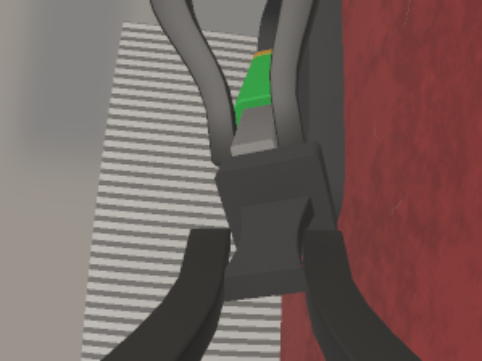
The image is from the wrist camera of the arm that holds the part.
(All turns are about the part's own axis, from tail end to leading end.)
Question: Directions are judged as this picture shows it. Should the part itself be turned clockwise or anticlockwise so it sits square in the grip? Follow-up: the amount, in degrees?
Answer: clockwise, 15°

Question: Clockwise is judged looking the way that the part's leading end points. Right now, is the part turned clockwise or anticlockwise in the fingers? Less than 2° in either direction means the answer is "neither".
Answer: anticlockwise
